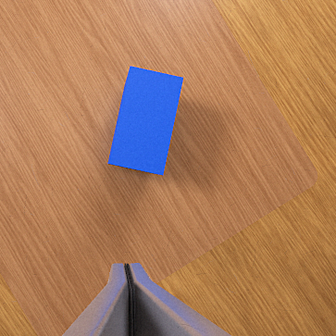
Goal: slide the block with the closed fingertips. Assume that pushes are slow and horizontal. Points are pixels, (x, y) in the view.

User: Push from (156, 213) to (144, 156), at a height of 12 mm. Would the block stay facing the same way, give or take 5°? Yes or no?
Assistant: Yes
